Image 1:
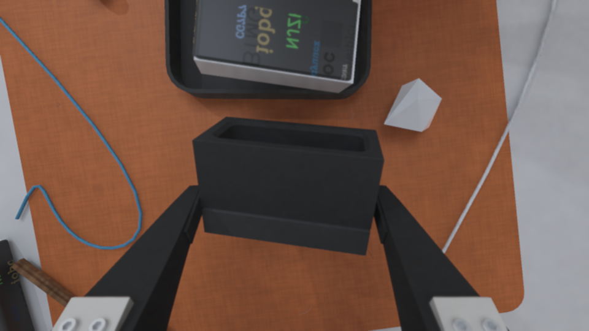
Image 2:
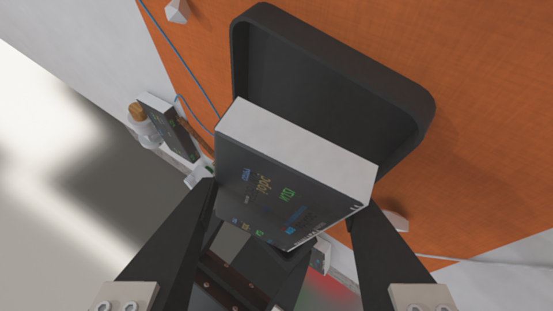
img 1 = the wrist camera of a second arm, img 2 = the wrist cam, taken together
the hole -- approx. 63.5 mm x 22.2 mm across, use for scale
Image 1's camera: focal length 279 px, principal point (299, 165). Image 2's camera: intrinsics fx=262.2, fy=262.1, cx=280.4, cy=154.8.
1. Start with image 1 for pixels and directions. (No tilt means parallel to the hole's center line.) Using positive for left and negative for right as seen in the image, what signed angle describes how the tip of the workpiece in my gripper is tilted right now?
4°
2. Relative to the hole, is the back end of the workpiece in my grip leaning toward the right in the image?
Yes
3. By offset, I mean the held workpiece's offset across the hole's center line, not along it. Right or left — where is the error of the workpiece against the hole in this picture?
Left
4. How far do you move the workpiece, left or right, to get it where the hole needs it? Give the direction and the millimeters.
8.0 mm right
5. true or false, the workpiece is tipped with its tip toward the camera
true
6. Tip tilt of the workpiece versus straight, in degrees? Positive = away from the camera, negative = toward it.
-25°
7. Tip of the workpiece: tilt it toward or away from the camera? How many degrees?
Away, 25°
